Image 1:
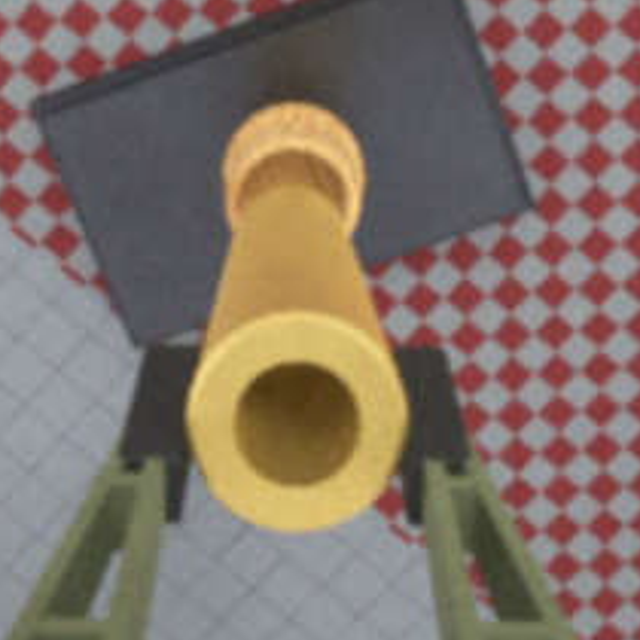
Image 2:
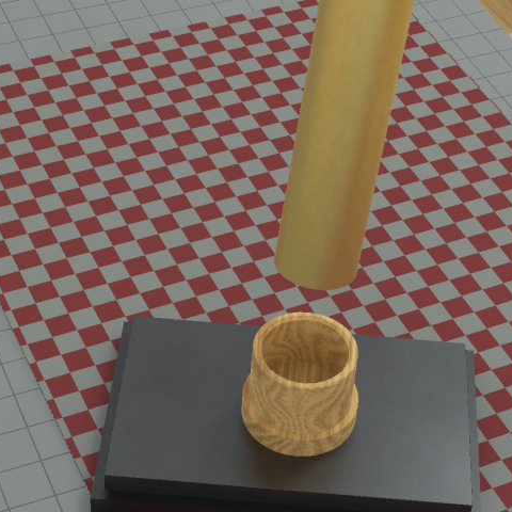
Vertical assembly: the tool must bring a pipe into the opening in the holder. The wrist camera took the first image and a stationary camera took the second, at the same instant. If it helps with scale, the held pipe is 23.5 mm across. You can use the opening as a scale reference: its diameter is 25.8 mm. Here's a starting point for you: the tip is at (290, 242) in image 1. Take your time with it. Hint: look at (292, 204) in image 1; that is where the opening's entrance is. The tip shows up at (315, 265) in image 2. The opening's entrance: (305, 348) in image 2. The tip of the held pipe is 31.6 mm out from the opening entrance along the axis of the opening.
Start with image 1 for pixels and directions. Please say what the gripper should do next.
Tilt the pipe's tail end 10.7° away from the viewer, pivoting on its tip. Move the pipe 2 mm away from the viewer. Then slide it straight in.

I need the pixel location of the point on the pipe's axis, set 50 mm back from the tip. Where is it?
(292, 291)

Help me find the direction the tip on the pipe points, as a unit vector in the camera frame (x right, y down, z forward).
[-0.02, -0.01, 1.00]

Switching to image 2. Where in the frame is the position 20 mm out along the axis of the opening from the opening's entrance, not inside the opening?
(310, 300)

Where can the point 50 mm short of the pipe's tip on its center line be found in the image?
(345, 109)

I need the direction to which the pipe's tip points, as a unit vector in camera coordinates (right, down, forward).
[-0.15, 0.83, 0.54]

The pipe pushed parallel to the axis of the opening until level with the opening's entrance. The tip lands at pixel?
(307, 343)

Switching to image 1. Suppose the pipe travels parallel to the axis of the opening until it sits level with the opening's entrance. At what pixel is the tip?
(291, 195)
